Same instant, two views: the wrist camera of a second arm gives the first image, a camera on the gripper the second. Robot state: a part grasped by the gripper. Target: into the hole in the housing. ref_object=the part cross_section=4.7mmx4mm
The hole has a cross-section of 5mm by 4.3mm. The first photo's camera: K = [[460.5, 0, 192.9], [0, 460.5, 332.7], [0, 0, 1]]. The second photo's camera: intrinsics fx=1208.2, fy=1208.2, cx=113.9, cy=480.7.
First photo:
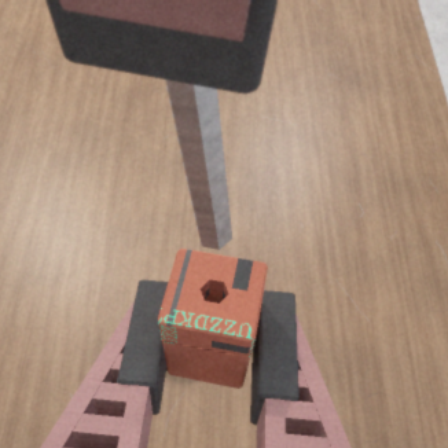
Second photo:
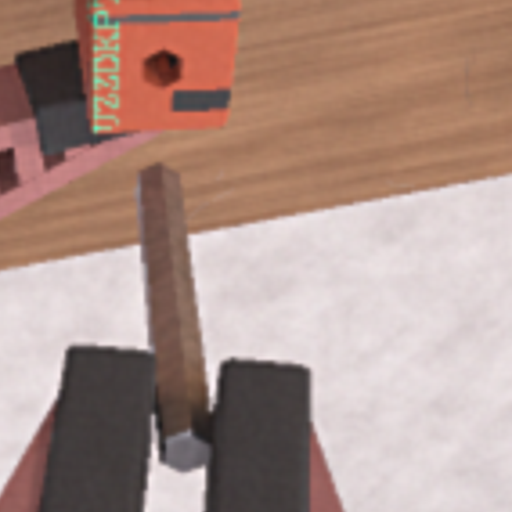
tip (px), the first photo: [215, 236]
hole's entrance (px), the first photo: [214, 291]
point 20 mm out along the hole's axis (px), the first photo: [218, 210]
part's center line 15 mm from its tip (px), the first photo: [201, 148]
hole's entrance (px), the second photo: [162, 69]
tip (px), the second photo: [157, 181]
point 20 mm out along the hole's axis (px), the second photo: [188, 189]
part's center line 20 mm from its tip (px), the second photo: [171, 308]
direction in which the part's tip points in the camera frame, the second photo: [-0.04, -0.72, 0.70]
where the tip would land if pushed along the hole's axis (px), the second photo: [136, 72]
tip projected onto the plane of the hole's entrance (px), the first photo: [212, 305]
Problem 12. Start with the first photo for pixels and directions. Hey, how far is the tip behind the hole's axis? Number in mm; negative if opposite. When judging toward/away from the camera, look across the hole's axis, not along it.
-3
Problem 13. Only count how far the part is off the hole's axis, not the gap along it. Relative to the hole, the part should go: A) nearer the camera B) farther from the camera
B
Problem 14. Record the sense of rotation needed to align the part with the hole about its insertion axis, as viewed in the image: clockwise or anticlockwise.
anticlockwise
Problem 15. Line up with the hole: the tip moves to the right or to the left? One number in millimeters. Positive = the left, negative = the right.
0
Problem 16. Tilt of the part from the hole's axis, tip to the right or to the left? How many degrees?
7° right
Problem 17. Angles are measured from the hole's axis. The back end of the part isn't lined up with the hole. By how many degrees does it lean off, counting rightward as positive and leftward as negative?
-7°
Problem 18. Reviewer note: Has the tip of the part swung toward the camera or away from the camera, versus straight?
The tip has swung 3° away from the camera.
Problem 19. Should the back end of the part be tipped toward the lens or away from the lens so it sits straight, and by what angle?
Away from the lens, 3°
